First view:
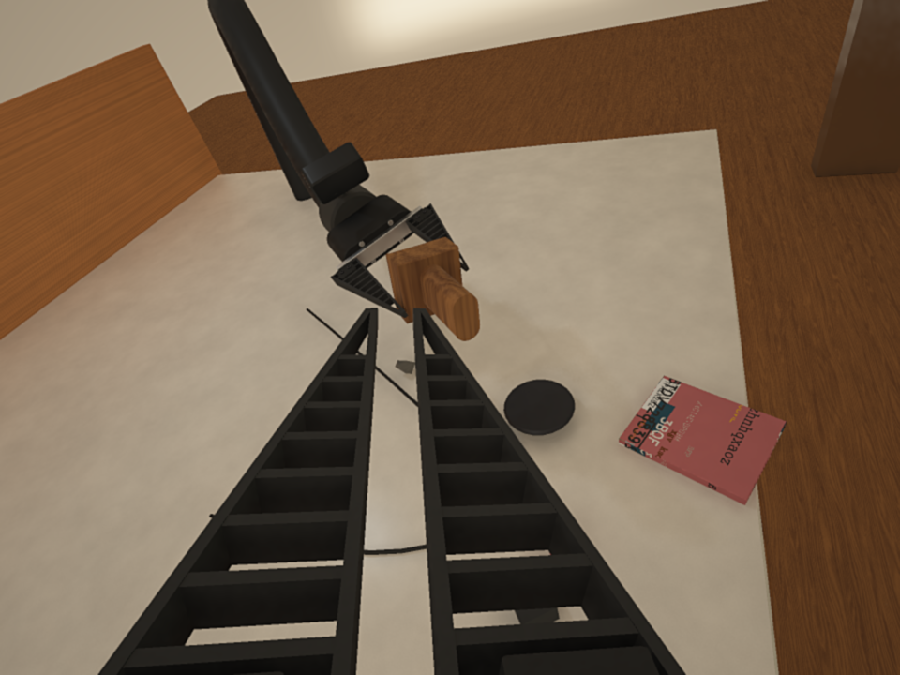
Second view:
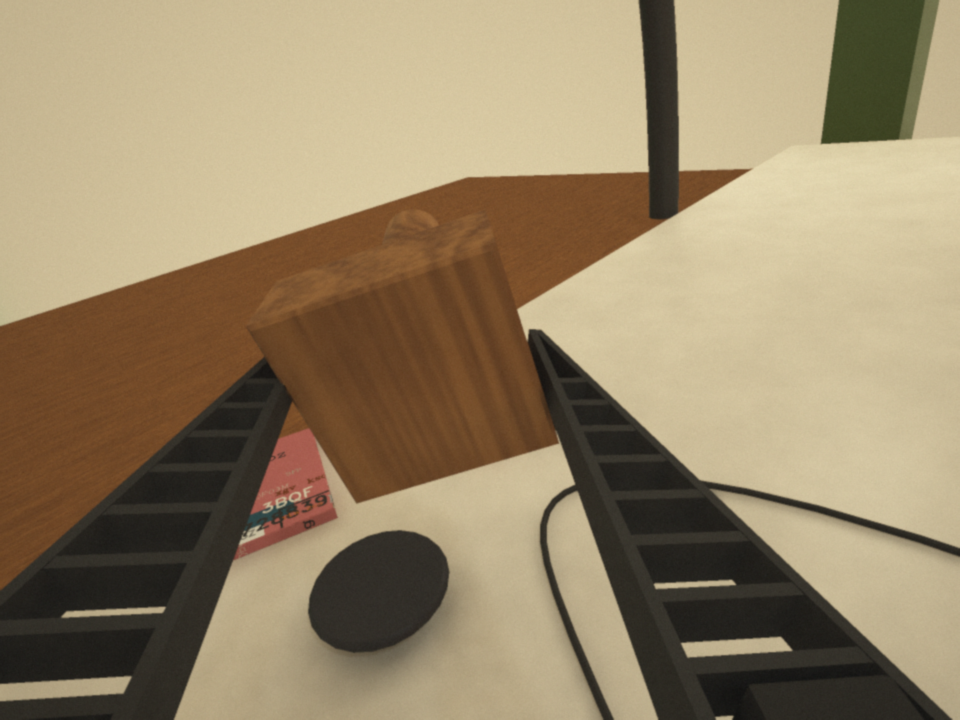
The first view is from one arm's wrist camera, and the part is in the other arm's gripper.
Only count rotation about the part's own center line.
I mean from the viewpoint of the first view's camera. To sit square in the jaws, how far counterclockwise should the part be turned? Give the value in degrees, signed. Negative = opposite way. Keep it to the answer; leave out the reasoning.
21
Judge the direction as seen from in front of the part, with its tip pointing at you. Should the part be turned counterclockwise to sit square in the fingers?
yes
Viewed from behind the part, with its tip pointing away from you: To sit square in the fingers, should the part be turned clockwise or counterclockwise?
clockwise
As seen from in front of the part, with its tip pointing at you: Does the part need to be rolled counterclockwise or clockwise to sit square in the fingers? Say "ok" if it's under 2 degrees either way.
counterclockwise
